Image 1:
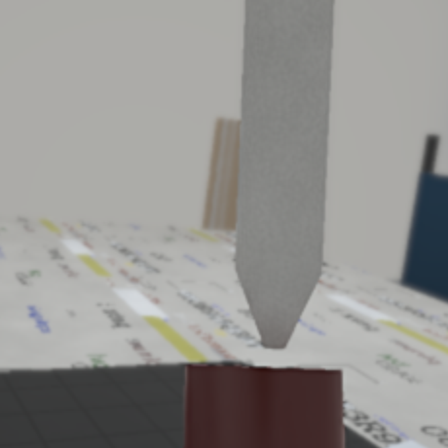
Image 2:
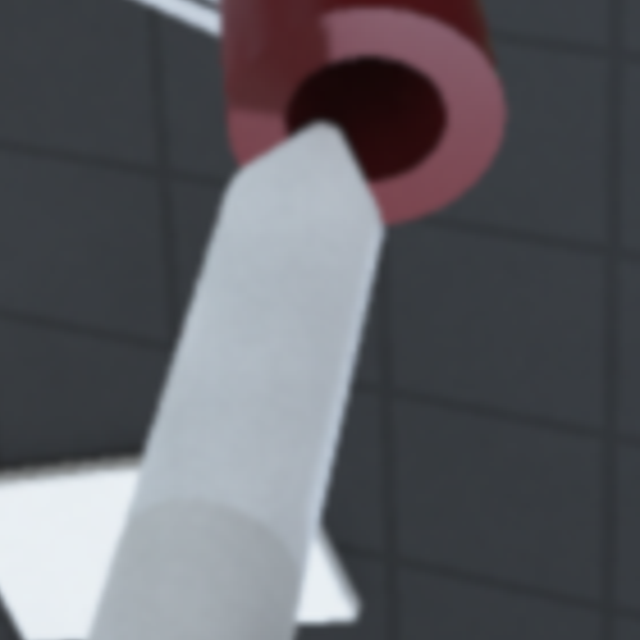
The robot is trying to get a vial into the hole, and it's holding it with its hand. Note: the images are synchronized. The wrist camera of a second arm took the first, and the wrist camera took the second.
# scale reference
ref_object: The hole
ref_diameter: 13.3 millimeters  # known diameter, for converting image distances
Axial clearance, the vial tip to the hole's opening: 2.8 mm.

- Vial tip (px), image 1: (274, 347)
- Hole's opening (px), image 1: (262, 366)
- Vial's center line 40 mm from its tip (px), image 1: (286, 63)
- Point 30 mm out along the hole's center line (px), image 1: (260, 169)
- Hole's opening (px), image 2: (365, 120)
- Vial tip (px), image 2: (323, 140)
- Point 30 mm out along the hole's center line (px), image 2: (406, 388)
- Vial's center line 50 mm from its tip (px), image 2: (207, 575)
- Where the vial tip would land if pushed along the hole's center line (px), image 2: (320, 118)
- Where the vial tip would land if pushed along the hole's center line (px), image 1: (274, 367)
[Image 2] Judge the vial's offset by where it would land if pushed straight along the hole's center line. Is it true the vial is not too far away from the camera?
Yes
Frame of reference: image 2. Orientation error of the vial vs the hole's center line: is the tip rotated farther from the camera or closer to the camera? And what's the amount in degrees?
Farther, 7.1°
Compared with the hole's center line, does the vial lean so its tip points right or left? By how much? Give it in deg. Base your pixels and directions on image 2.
Right, 12.5°
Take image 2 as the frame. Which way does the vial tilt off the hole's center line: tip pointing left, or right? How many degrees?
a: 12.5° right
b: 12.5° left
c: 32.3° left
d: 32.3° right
a
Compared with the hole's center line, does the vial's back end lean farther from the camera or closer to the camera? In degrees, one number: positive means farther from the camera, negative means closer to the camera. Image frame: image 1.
-14.1
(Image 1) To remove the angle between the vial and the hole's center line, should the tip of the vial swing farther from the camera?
No
